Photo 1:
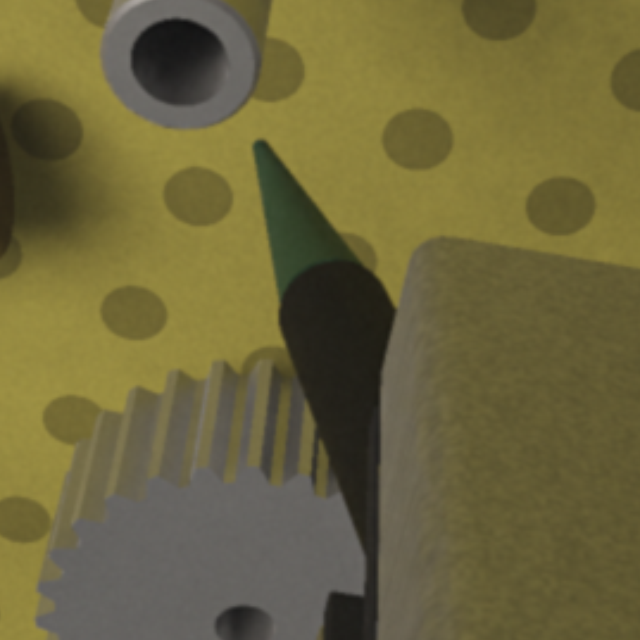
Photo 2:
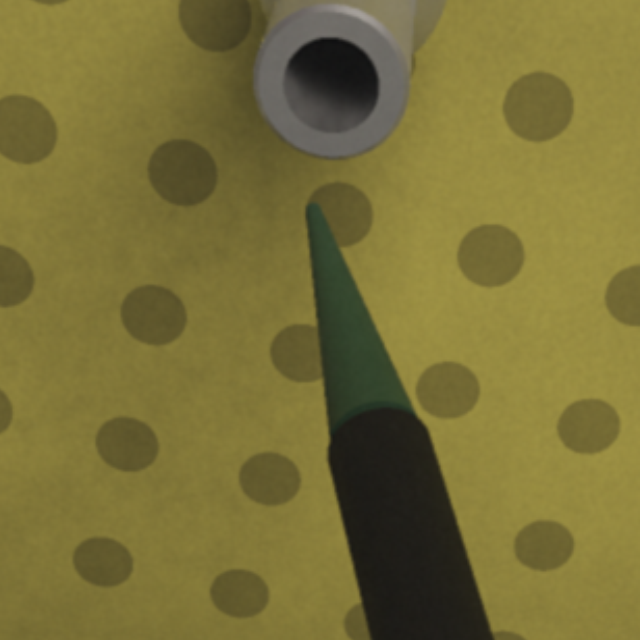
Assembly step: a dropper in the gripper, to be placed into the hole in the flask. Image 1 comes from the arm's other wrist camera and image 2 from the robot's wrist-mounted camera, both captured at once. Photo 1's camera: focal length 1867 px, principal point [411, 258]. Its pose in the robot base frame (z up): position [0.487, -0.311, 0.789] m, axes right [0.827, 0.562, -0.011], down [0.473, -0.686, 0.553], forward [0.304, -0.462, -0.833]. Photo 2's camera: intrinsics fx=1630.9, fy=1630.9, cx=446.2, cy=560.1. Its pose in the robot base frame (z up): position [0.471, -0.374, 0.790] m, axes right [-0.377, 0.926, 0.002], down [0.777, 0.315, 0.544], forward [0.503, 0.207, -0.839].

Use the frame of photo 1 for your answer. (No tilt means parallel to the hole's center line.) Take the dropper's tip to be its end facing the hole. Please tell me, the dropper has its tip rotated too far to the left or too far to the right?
Too far to the left.
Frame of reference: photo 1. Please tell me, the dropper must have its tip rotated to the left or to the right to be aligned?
To the right.
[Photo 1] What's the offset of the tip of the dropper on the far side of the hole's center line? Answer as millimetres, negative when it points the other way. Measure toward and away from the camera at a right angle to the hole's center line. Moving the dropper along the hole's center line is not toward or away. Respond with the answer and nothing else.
1.0
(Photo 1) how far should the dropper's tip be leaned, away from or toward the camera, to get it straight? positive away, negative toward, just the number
-12°
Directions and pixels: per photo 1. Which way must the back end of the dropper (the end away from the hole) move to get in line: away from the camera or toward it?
Away from the camera
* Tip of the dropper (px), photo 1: [260, 146]
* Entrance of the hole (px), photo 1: [179, 63]
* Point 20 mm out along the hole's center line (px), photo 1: [140, 222]
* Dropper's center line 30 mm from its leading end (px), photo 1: [351, 351]
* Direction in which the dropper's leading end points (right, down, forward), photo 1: [-0.23, -0.40, 0.89]
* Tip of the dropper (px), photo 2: [312, 209]
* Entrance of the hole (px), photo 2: [331, 85]
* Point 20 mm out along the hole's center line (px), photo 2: [311, 187]
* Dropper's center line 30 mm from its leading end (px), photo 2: [394, 503]
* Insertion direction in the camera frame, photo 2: [0.00, -0.54, 0.84]
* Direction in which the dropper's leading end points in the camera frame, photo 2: [-0.21, -0.69, 0.70]
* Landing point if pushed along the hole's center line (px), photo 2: [319, 173]
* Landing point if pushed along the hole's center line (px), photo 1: [268, 94]
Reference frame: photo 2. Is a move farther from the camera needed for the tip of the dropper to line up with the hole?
No
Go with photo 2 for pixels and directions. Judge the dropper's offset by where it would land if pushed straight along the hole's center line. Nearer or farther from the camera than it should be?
farther
